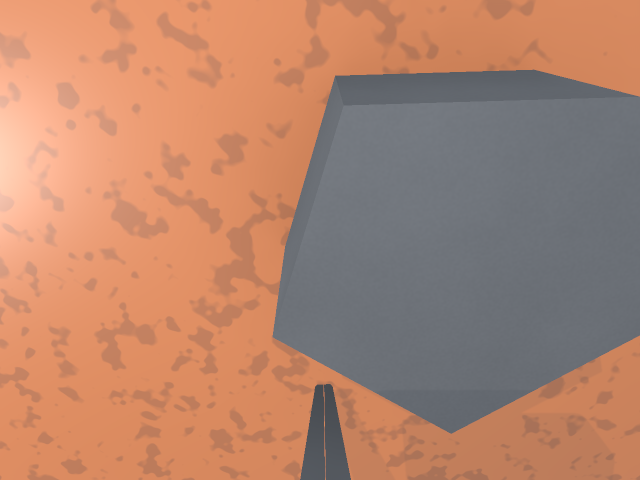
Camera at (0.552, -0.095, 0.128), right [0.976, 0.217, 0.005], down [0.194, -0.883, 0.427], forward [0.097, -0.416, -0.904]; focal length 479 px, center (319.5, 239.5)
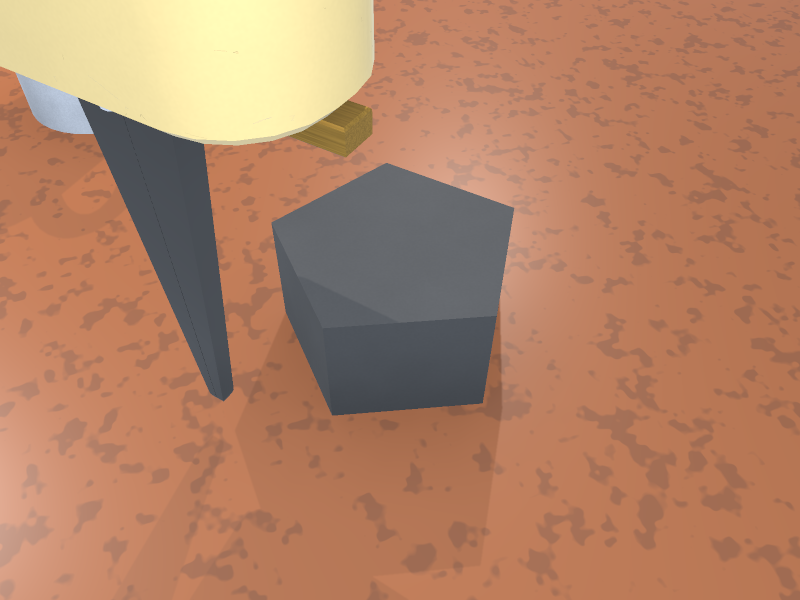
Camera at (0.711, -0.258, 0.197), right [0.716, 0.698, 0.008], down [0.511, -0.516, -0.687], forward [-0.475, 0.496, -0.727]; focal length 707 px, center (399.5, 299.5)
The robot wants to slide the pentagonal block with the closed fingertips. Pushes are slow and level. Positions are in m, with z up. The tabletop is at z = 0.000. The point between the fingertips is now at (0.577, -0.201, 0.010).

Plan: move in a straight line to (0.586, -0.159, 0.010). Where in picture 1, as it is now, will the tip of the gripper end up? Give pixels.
(386, 284)

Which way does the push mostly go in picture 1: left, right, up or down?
up

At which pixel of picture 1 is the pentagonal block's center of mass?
(444, 233)

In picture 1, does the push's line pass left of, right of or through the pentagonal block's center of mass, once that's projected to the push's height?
Through it

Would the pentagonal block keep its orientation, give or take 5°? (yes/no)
yes

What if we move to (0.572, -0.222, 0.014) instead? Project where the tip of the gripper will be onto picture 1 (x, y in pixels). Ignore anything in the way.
(293, 443)
